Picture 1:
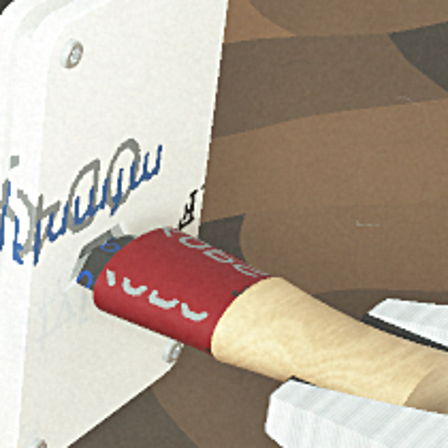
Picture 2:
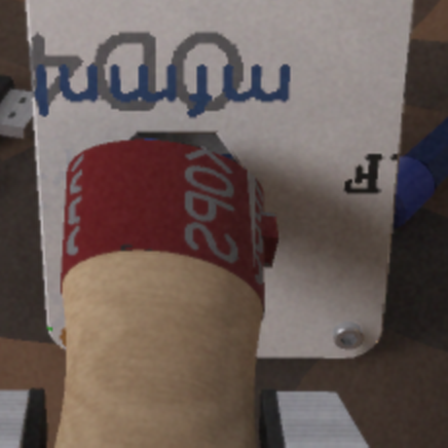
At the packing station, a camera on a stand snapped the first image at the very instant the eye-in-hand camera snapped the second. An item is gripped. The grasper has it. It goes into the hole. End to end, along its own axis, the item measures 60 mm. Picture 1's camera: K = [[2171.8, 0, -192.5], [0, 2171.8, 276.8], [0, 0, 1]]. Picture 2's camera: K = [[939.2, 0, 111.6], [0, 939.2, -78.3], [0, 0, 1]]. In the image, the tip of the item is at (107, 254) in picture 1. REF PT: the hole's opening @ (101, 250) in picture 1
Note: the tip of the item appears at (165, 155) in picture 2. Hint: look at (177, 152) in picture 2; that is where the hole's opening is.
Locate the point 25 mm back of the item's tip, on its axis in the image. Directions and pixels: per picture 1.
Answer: (234, 311)
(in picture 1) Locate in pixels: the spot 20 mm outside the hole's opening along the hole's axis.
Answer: (202, 294)
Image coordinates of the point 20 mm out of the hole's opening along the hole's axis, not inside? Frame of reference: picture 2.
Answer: (181, 245)
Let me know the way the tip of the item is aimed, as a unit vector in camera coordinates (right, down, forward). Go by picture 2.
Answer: [0.07, -0.35, 0.93]
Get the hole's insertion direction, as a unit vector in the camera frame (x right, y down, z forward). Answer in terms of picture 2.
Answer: [0.04, -0.36, 0.93]
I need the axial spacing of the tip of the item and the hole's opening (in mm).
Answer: 2.3
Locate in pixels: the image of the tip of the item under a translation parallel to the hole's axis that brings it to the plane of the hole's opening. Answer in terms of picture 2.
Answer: (165, 146)
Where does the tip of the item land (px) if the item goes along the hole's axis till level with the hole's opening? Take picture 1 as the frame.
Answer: (96, 250)
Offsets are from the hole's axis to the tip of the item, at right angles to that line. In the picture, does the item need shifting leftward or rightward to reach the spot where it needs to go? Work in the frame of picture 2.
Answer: It needs shifting rightward.
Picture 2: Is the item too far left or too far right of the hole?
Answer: left
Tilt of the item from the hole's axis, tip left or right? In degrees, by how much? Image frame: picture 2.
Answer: 1.4° right
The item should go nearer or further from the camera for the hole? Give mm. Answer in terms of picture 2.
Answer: Further, 1.0 mm.
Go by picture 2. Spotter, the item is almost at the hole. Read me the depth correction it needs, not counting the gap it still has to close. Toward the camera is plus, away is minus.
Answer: -1.0 mm
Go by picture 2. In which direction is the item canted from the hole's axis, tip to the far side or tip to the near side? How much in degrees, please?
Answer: 0.4° to the far side
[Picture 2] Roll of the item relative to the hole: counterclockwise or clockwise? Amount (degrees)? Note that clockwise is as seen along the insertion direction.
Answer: 9.0° clockwise
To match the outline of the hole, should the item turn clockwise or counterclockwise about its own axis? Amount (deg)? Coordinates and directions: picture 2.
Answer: 9.0° counterclockwise
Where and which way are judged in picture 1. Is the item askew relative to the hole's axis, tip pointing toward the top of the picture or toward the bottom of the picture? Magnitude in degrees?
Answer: 0.5° up
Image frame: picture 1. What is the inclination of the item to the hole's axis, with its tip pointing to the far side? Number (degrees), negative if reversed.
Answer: 1.4
